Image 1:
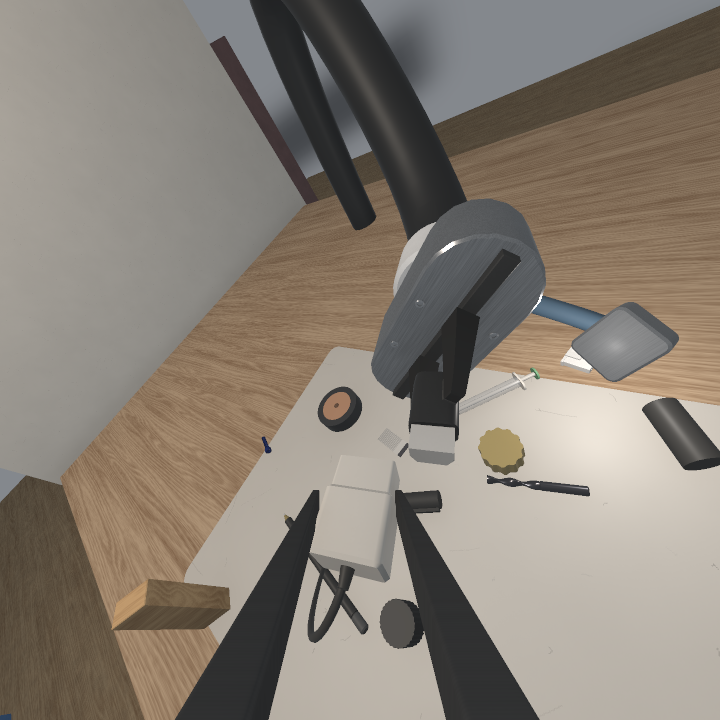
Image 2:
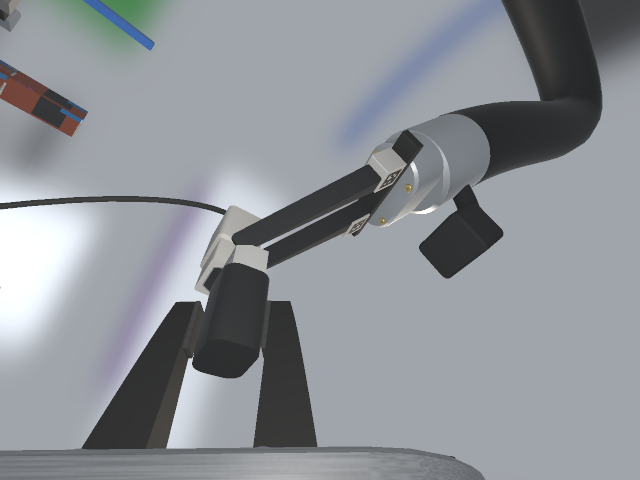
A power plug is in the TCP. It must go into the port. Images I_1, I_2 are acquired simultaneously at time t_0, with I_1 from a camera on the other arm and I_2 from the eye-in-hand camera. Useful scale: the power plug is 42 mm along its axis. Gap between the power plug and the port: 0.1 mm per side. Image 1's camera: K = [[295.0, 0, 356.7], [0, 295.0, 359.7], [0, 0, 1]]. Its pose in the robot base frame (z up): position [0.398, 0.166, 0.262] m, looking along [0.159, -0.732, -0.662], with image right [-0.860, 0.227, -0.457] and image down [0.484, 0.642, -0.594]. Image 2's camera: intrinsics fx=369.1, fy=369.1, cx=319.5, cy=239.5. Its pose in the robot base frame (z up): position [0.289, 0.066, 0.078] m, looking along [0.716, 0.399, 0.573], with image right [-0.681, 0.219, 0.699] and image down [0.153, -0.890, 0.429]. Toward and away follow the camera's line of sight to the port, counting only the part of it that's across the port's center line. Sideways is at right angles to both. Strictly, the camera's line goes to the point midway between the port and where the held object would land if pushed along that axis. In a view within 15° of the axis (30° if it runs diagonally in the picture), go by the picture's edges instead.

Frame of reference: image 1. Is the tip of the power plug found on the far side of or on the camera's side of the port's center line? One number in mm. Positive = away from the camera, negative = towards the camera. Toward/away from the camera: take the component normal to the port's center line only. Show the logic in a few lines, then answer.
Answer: Image 1: tip at (431, 457), port at (370, 468)
Image 2: tip at (244, 260), port at (221, 282)
Let g be the gap along the axis, d the offset away from image 1's camera, and s the offset to the right in image 1
s ≈ 24.4 mm
In image 1 it looks 10.5 mm out along the axis: 0.89 g - 0.45 d + 0.05 s = 10.5
In image 2 it looks 5.6 mm across the axis (right is positive): -1.0 d - 0.01 s = 5.6
Solving: g = 7.5 mm, d = -5.8 mm
Answer: -5.8

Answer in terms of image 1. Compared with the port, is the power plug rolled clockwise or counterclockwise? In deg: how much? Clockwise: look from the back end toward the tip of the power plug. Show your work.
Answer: Across its tip, its midline runs from (409, 454) to (454, 460)
Matched to the port, that would run from (409, 455) to (454, 459)
So it's rolled about 1° counterclockwise
Answer: Counterclockwise, 1 degree

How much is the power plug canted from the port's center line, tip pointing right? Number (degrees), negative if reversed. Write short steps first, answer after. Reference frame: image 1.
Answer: Tip at (431, 457)
30 mm back along its center line: (435, 400)
If it were straight, that would be at (435, 402)
The difference has a component of 0.6 px left
At about 2.12 px/mm, that's 0.6 / 2.12 = 0.3 mm
Its back end leans asin(0.3 / 30) = 1° that way, so its tip points right
Answer: 1

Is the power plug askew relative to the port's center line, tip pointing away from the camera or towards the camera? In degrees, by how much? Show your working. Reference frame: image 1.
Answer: Tip at (431, 457)
30 mm back along its center line: (435, 400)
If it were straight, that would be at (435, 402)
The difference has a component of 2.5 px towards the camera
At about 1.35 px/mm, that's 2.5 / 1.35 = 1.9 mm
Its back end leans asin(1.9 / 30) = 4° that way, so its tip points away from the camera
Answer: Away, 4 degrees

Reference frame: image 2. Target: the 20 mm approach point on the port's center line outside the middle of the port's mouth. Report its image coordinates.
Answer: (208, 319)

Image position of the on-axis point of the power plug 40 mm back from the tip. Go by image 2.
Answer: (225, 355)

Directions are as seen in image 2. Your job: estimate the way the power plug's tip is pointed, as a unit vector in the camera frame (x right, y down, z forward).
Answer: [-0.01, -0.67, 0.74]

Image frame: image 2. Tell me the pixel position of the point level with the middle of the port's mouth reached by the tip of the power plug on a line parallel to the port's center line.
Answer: (248, 247)

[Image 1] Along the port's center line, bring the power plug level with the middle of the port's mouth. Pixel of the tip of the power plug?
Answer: (430, 474)
